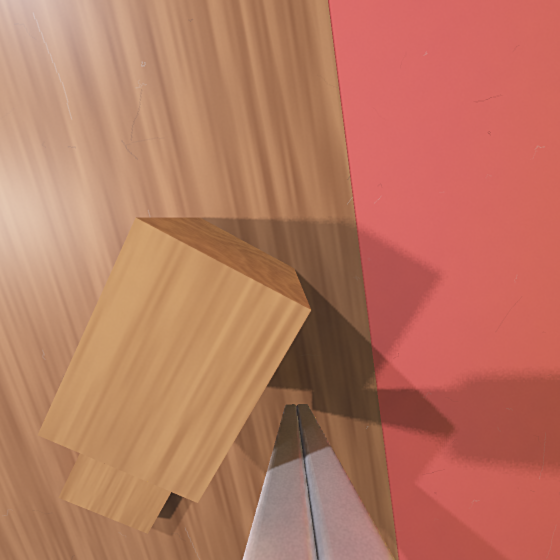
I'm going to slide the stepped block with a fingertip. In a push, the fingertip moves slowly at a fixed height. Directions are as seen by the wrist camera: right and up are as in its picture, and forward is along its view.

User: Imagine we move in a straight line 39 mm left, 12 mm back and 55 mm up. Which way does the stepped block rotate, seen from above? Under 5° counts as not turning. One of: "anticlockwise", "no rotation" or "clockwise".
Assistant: anticlockwise
